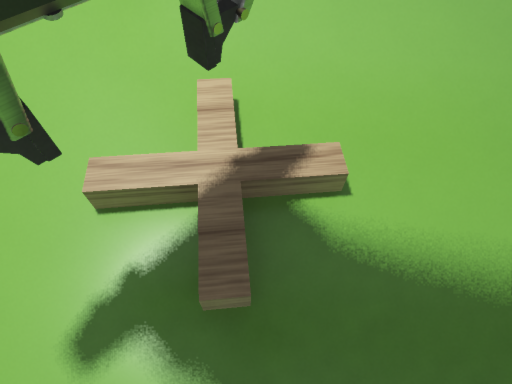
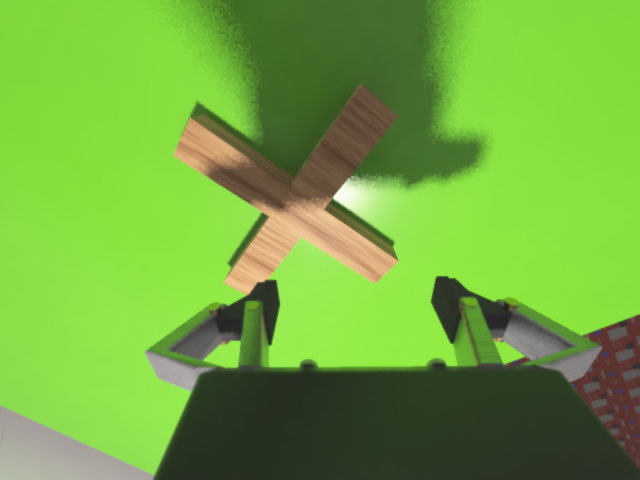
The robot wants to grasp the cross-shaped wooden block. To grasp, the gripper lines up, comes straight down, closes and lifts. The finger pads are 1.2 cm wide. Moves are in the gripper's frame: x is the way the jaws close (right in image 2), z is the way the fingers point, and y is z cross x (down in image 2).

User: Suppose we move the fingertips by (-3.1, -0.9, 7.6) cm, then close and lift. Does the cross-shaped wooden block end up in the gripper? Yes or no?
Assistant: Yes
